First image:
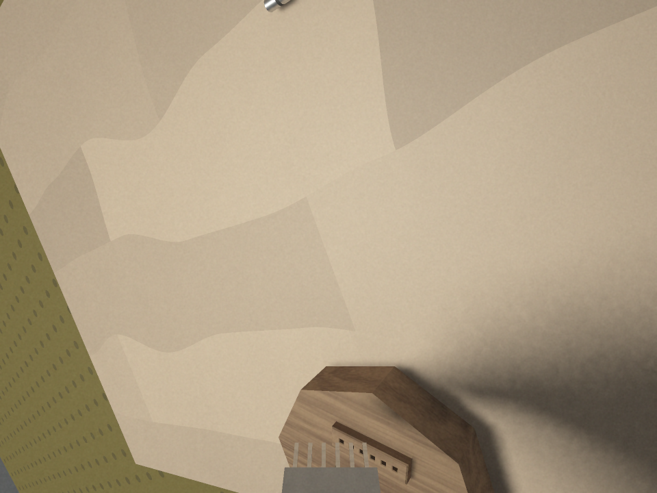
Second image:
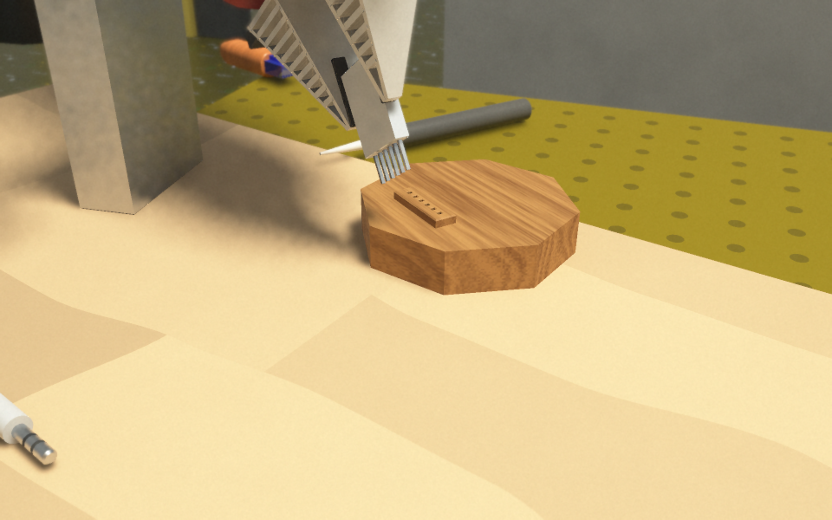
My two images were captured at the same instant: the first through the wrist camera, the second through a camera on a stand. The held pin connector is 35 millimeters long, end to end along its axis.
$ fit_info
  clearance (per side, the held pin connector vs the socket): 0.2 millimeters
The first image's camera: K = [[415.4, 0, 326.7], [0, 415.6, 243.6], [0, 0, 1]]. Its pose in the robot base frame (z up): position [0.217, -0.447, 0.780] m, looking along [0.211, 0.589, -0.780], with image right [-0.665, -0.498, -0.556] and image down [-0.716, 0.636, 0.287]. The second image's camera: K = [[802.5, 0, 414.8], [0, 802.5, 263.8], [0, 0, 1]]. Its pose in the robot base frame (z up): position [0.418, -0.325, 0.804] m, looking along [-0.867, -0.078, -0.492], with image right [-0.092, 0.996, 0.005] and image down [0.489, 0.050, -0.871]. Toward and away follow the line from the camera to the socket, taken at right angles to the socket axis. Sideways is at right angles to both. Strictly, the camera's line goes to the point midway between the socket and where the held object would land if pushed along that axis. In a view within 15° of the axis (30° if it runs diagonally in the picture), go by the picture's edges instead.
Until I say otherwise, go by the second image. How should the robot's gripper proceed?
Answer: Tilt the held pin connector's tail end 17° to the right and 30° nearer to the camera, pivoting on its tip. Move the held pin connector 9 mm to the right and 10 mm further from the camera. Then guide it straight in.
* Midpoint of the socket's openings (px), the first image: [367, 455]
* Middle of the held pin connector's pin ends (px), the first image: [330, 444]
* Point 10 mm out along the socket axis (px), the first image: [349, 480]
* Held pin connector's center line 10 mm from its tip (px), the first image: [330, 477]
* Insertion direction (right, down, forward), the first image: [0.56, -0.29, 0.78]
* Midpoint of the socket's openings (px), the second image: [424, 202]
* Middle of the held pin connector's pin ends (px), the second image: [395, 177]
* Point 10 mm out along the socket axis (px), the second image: [424, 172]
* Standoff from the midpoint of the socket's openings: 13 mm
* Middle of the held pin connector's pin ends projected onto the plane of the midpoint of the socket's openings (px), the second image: [395, 216]
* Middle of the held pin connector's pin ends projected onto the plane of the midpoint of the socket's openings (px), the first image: [355, 414]
